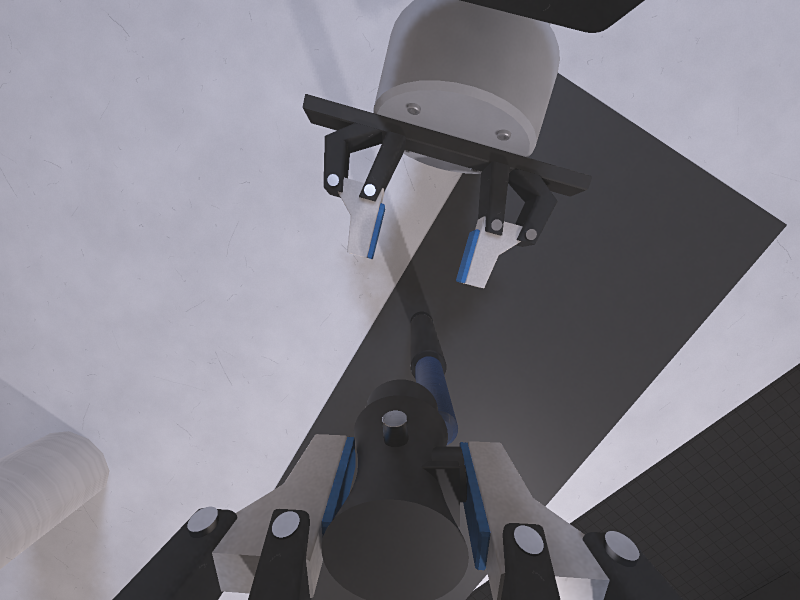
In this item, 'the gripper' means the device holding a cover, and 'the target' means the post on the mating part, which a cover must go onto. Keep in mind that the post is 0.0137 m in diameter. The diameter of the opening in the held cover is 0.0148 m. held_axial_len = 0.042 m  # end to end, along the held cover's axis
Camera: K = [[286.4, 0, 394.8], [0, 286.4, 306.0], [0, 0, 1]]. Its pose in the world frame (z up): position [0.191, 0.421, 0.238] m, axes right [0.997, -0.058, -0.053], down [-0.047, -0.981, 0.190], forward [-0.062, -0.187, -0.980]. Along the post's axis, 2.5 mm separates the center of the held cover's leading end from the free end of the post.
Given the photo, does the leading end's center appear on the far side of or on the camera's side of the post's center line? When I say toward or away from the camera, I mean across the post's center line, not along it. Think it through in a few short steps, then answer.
Leading end at x=401, y=411, post at x=438, y=432
Gap along the axis ≈ 2.5 mm
Pushed straight on, it lands at x=402, y=406
Its miss has a component of 27.1 px towards the camera
Scale that way ≈ 2.73 px/mm
Offset = 27.1 / 2.73 = 9.9 mm
So: camera's side
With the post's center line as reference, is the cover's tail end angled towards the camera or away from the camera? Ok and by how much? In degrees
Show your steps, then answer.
If it were straight, the cover would be seen about 31° from end-on
It's seen about 36° from end-on
Its tail end leans 36 - 31 = 5° away from the camera, so its leading end points towards the camera
So: away, 5 degrees
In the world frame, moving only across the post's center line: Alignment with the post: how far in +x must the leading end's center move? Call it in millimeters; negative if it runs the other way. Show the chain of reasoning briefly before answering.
Move right ≈ 11.6 mm, along [1.00, 0.01, 0.00]
Move away from the camera ≈ 9.9 mm, along [0.01, -1.00, 0.00]
x: 11.6 × 1.0 + 9.9 × 0.01 = 11.7 mm
So: 11.7
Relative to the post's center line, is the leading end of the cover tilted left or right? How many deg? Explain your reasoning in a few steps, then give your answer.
Leading end at x=401, y=411
30 mm back along its center line: x=397, y=496
If it were straight, that would be at x=397, y=485
The difference has a component of 1.2 px left
At about 4.52 px/mm, that's 1.2 / 4.52 = 0.3 mm
Its tail end leans asin(0.3 / 30) = 1° that way, so its leading end points right
So: right, 1 degree
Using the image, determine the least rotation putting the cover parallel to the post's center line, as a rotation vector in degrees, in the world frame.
[-5, 0, 0]
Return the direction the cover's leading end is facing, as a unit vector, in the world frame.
[0.01, 0.09, -1.00]
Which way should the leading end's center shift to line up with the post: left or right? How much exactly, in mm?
right, 11.6 mm
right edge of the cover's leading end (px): x=438, y=409
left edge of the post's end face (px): x=423, y=433
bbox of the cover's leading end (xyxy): [366, 379, 437, 440]
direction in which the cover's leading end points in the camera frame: [0.06, -0.28, 0.96]
